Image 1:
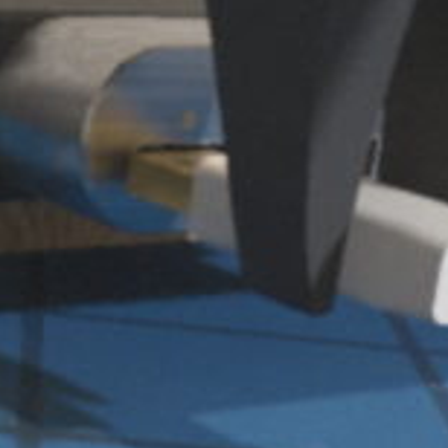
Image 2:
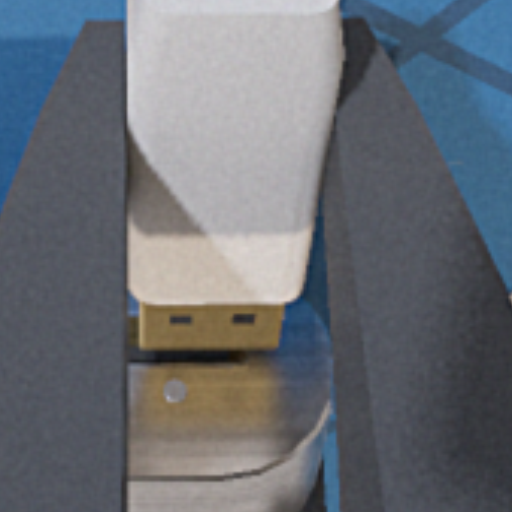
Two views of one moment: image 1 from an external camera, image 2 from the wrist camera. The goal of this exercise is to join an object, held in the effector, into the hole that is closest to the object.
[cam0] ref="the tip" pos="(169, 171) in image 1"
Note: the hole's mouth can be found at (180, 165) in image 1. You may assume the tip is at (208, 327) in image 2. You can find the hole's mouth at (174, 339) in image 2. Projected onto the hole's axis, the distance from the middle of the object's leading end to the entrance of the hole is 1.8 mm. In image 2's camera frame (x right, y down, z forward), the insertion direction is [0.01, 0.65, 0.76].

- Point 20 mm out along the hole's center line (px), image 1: (299, 206)
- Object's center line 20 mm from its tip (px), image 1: (287, 212)
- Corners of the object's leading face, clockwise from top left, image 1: (129, 152), (214, 150), (208, 189), (124, 193)
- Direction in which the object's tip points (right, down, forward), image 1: [-0.56, -0.36, 0.74]
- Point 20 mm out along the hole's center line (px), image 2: (176, 219)
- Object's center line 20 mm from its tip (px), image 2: (219, 205)
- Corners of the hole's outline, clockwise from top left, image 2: (104, 315), (242, 314), (245, 362), (104, 364)
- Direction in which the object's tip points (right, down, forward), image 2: [-0.01, 0.65, 0.76]
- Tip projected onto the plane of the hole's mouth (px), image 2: (208, 337)
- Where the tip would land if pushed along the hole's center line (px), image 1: (159, 167)

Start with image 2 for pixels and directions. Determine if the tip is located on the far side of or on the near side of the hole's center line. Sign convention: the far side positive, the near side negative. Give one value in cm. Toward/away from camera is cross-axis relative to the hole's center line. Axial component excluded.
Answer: 0.03

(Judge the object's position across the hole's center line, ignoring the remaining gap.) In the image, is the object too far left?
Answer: No

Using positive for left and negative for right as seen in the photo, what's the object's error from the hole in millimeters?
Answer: -3.0 mm

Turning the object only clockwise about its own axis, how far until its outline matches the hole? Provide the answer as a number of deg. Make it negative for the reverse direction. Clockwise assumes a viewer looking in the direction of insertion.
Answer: 0

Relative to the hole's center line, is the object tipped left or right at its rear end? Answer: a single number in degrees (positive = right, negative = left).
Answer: 1
